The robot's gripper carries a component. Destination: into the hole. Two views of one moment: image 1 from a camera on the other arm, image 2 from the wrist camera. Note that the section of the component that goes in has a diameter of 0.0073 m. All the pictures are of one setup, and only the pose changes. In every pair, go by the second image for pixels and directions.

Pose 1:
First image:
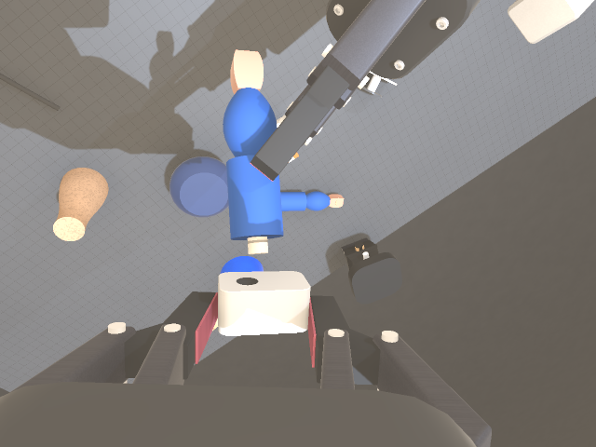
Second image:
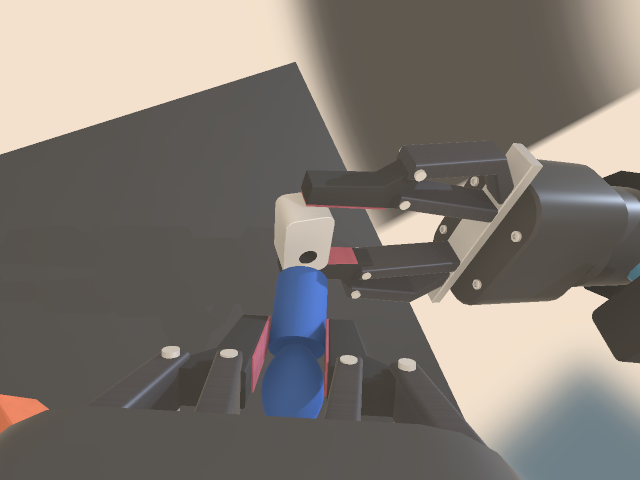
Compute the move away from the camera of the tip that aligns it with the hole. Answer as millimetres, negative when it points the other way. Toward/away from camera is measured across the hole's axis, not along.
5.5
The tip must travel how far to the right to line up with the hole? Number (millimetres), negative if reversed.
3.4
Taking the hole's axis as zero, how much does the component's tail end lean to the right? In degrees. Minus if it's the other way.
-20
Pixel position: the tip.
(303, 268)
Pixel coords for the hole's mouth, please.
(308, 257)

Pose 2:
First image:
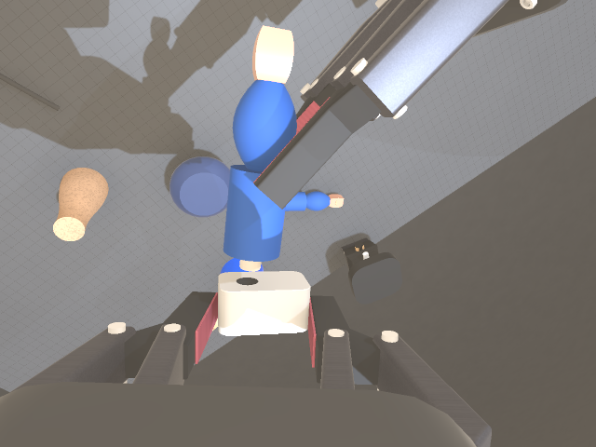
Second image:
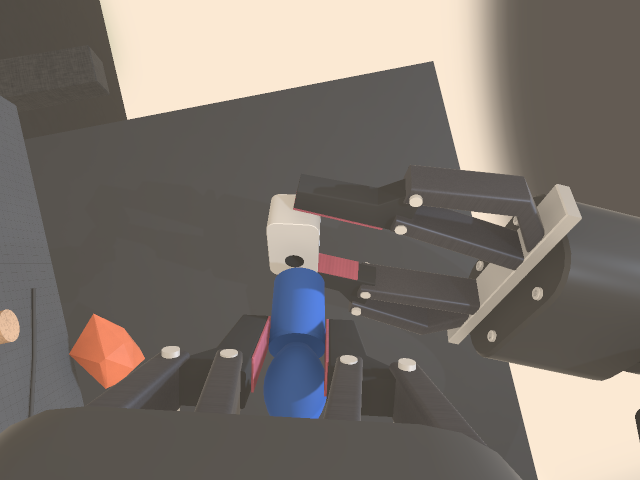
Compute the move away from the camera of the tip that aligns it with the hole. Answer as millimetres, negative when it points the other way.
0.7
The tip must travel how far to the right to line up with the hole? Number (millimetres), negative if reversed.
-2.6
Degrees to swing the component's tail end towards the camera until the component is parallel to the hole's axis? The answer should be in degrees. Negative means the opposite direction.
-4
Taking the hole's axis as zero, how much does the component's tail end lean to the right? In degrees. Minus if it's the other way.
2
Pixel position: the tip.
(299, 272)
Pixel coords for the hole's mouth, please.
(294, 261)

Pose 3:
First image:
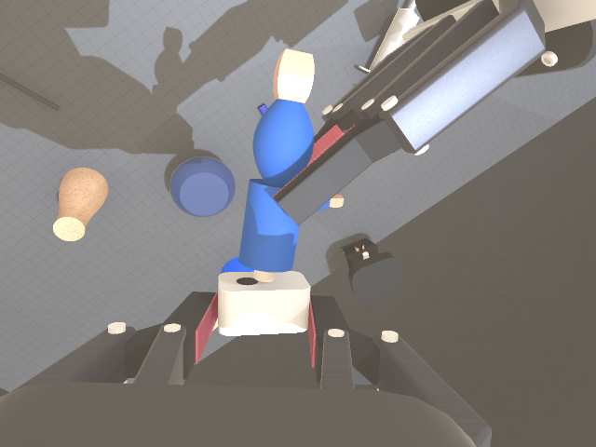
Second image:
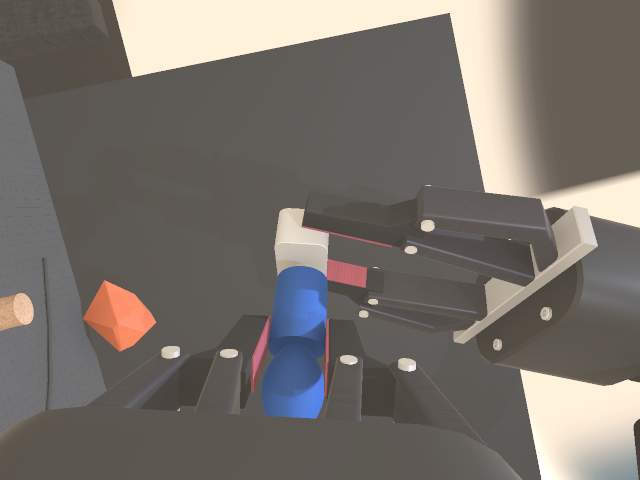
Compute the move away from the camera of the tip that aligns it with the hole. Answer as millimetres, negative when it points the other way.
5.8
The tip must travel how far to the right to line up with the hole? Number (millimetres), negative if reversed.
-0.1
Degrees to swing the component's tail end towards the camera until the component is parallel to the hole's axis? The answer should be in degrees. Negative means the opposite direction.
-6
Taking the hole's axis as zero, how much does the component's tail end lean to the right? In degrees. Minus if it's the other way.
0
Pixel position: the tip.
(303, 268)
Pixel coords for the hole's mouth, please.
(302, 273)

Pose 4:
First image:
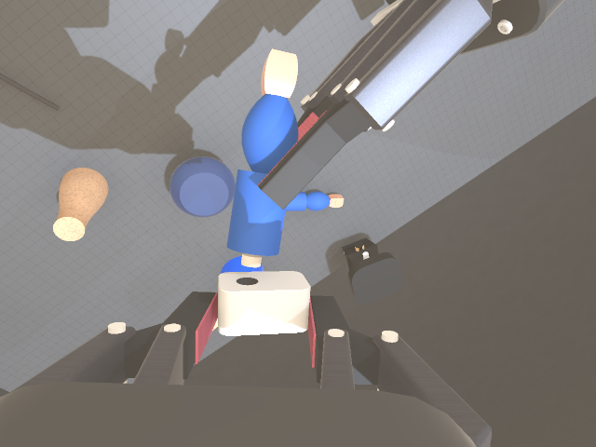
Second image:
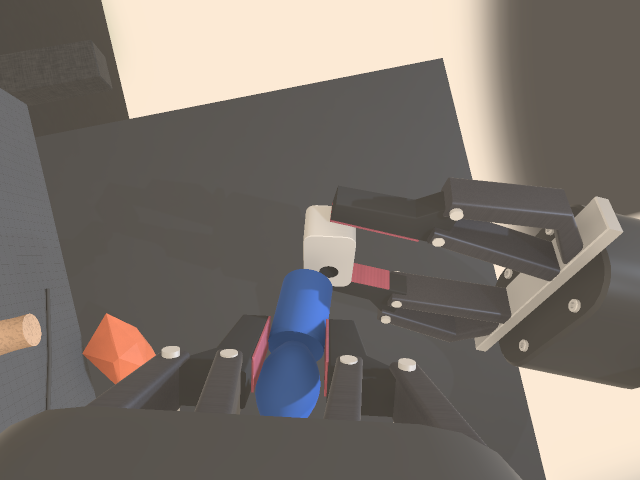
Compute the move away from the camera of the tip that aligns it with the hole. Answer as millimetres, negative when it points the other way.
1.7
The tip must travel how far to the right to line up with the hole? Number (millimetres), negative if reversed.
7.5
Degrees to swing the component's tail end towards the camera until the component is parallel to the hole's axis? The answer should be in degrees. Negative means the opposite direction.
-7
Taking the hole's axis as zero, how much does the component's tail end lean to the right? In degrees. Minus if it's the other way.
-5
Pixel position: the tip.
(309, 275)
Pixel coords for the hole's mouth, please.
(328, 272)

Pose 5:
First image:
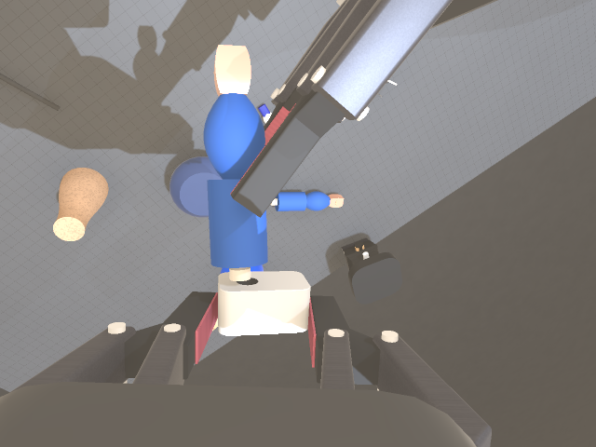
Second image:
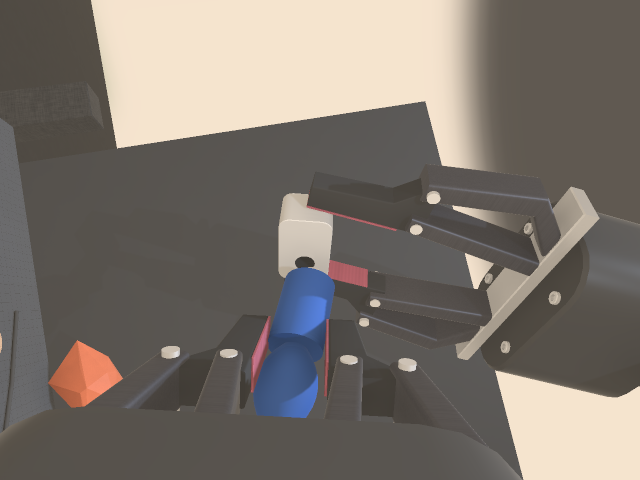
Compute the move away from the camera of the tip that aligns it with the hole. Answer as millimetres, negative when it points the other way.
-2.7
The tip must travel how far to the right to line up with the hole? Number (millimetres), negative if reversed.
-3.4
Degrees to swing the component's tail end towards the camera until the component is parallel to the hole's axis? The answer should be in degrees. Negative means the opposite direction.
3
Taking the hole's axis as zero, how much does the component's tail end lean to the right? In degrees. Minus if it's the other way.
-7
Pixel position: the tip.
(312, 272)
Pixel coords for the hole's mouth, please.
(304, 263)
